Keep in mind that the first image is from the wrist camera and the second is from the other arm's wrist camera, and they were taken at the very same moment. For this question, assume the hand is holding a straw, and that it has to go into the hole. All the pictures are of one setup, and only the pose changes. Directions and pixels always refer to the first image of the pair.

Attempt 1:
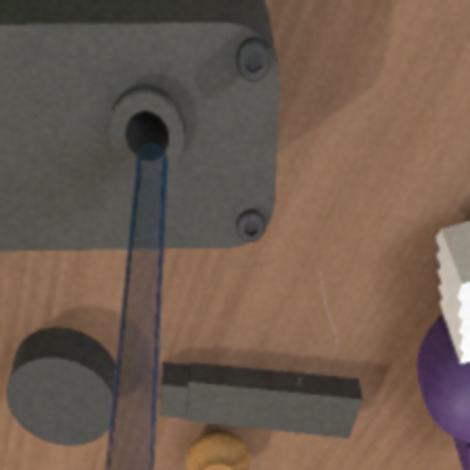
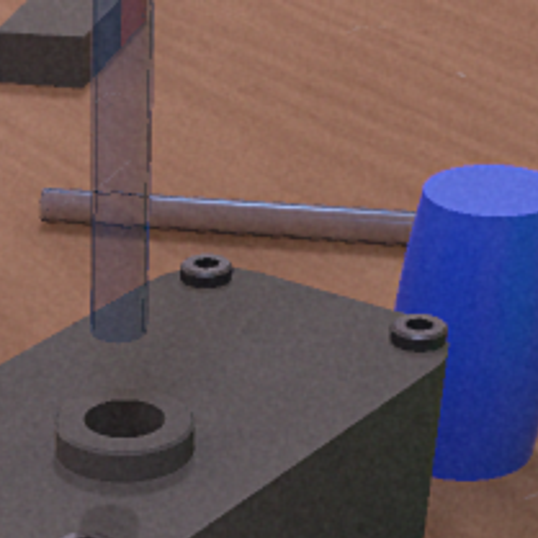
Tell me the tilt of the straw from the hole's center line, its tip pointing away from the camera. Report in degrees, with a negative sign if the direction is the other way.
0

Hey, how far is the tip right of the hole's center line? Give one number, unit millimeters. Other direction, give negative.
1.4

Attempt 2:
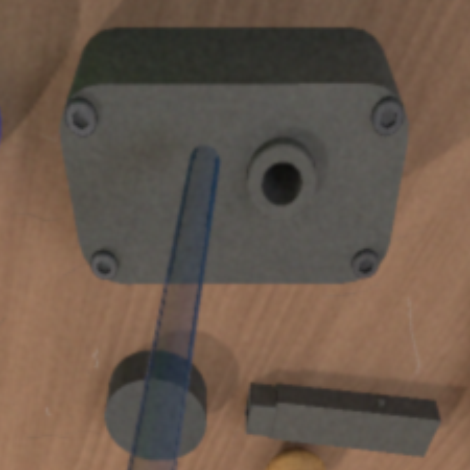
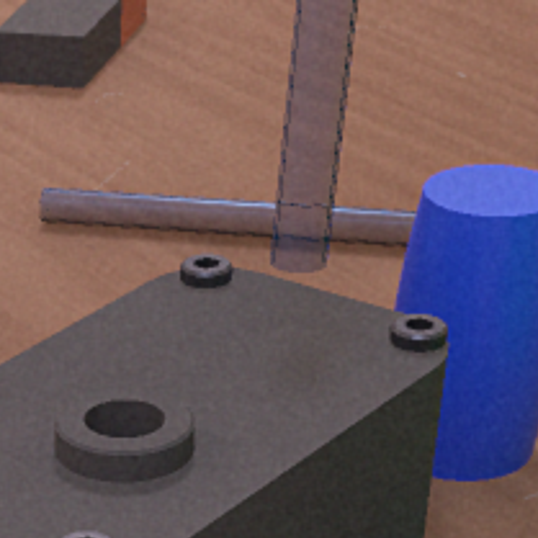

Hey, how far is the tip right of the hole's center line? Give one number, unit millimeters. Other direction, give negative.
-16.0
